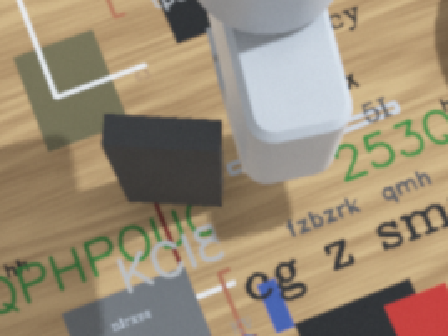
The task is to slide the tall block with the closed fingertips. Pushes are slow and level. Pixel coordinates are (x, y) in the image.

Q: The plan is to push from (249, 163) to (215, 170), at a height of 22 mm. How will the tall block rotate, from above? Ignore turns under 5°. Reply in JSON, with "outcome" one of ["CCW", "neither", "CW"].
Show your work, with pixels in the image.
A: In the image, it goes mostly left.
The center of mass is at (169, 165). Projected to the push's height, it's at (173, 179).
The push's line passes through the center of mass.
Pushing left, through the center of mass, slides it with almost no turn.
Answer: {"outcome": "neither"}
